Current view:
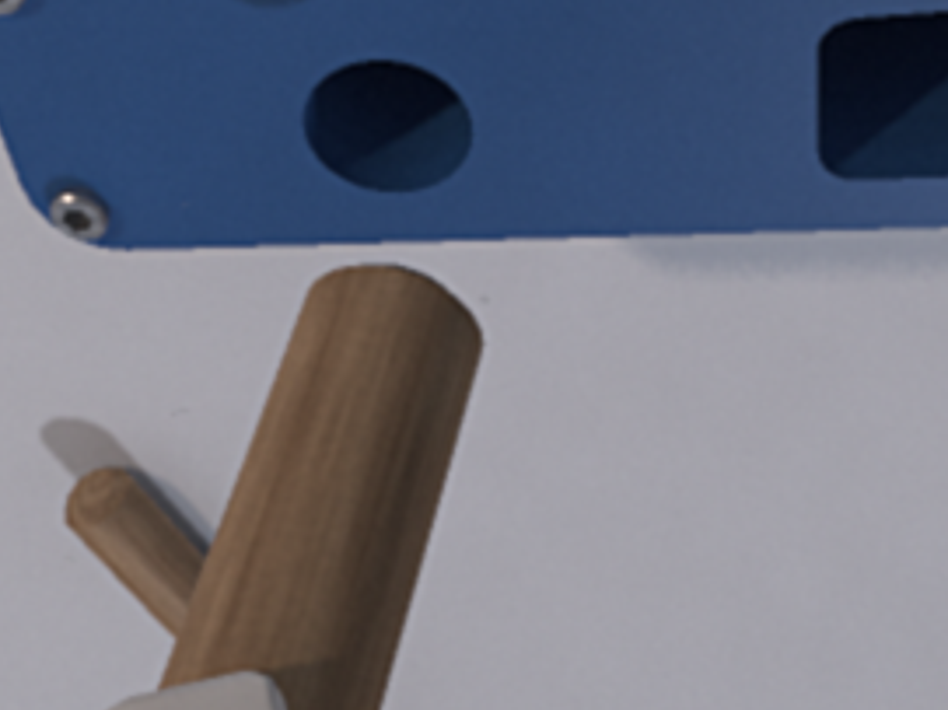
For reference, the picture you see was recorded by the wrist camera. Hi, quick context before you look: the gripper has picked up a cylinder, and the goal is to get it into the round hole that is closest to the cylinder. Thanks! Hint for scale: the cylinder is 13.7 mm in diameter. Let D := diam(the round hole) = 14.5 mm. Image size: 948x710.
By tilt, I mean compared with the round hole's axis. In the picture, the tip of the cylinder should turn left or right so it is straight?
left

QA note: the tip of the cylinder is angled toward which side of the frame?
Right

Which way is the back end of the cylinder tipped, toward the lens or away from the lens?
Away from the lens

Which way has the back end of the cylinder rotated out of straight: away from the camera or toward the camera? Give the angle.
Away from the camera, 8°

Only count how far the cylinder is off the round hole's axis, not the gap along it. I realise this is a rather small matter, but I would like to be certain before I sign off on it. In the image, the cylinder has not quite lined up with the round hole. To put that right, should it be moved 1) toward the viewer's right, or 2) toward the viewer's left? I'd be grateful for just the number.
2

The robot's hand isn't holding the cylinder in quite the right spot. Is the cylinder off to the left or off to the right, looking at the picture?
It's off to the right.
